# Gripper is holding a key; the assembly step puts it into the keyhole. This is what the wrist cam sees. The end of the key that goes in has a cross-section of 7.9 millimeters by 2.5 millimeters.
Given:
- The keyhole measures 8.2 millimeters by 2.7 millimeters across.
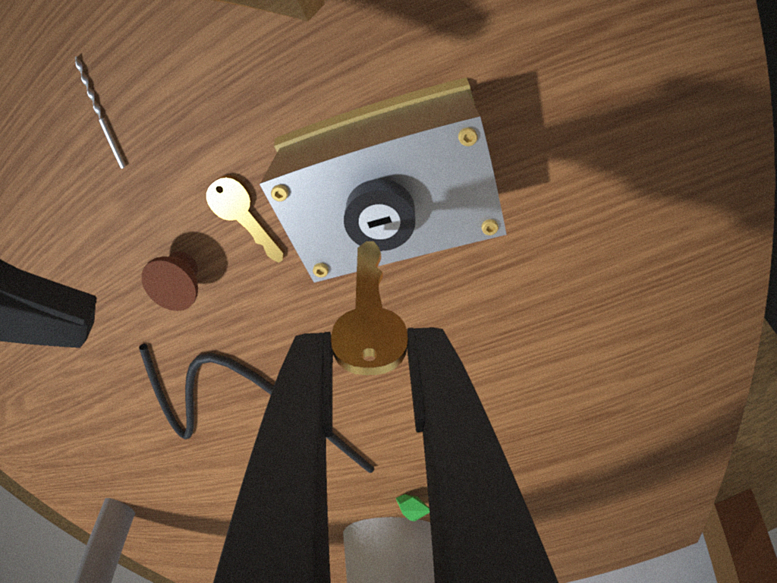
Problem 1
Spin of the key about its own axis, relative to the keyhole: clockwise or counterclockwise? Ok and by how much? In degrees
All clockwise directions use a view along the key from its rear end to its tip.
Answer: Clockwise, 18°
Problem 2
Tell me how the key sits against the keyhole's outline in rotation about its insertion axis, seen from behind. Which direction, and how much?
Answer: Clockwise, 18 degrees
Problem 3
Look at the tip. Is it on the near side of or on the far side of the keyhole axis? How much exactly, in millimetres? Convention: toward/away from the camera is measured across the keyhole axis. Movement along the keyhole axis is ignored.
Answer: Far side, 3.9 mm
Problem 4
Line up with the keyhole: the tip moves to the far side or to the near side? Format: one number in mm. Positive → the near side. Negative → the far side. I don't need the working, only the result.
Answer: 3.9
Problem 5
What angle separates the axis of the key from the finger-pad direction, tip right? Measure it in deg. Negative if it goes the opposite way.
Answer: 2
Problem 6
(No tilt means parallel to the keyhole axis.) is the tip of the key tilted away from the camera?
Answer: no
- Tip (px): (370, 244)
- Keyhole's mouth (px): (379, 222)
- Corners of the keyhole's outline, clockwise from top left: (366, 222), (389, 215), (392, 222), (369, 228)
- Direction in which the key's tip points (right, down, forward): [-0.01, -0.74, 0.68]
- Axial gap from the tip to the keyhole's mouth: 7.7 mm
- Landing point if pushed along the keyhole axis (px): (371, 231)
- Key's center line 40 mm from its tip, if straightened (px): (362, 333)
